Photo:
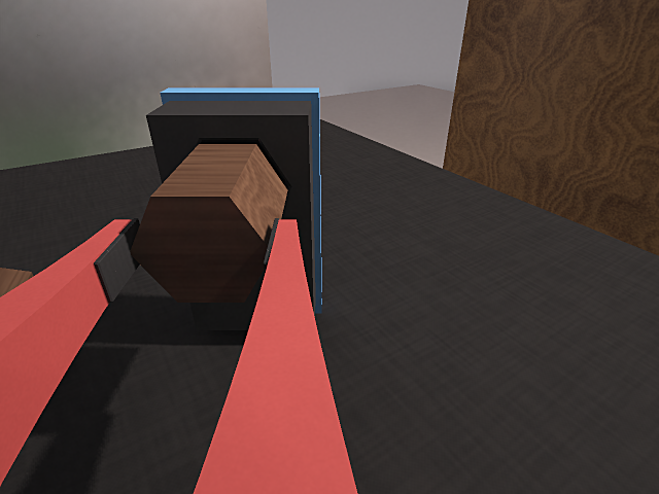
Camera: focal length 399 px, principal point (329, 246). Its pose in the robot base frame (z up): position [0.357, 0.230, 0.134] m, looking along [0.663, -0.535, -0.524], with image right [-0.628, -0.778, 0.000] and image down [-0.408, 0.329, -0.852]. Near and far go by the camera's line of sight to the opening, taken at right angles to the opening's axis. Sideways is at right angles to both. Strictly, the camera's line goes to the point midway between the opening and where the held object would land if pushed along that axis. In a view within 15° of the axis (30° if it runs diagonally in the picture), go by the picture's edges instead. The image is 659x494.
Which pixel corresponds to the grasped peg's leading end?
(233, 190)
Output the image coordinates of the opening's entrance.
(235, 186)
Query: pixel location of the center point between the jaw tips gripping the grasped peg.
(209, 235)
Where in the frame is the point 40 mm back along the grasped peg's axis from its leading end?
(202, 251)
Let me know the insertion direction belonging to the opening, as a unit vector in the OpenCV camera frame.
[0.00, -0.52, 0.85]
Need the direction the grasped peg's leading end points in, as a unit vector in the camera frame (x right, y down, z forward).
[0.00, -0.52, 0.85]
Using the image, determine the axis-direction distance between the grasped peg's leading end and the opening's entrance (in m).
0.003 m
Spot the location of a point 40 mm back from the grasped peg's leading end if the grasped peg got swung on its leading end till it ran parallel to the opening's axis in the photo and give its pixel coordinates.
(202, 251)
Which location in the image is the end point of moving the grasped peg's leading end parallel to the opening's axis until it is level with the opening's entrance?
(235, 186)
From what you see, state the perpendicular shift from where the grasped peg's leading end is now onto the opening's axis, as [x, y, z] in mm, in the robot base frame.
[0.0, 0.0, 0.0]
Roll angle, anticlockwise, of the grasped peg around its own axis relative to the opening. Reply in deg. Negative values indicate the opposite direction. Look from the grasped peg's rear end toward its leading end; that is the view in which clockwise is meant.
0
